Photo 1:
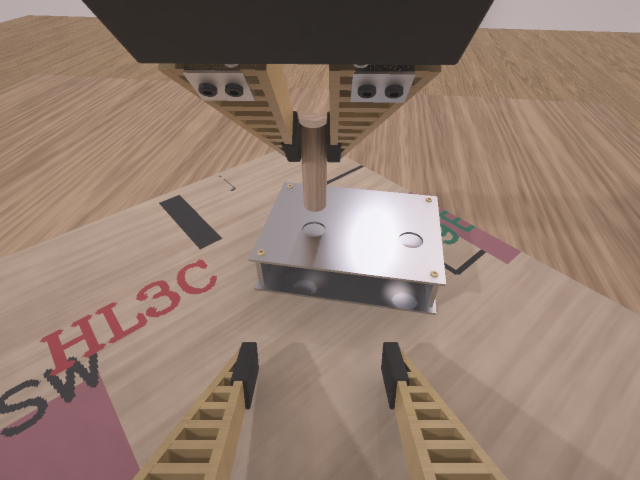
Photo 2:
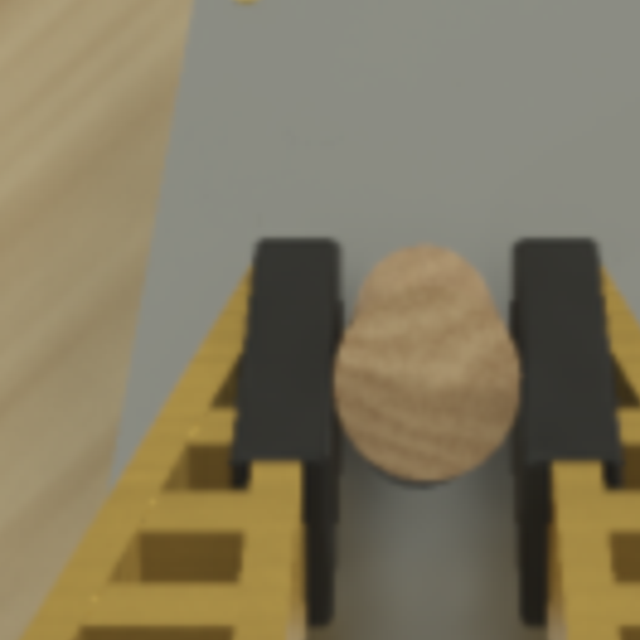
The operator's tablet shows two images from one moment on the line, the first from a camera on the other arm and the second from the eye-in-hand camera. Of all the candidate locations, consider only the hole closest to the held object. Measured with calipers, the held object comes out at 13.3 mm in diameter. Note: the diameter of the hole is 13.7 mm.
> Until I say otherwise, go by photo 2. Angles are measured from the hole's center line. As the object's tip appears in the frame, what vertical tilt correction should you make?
Tip tilted down

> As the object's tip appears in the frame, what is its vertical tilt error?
Tip tilted up

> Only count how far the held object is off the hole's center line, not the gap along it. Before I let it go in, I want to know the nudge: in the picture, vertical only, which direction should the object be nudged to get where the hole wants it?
Down

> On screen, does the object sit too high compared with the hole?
Yes
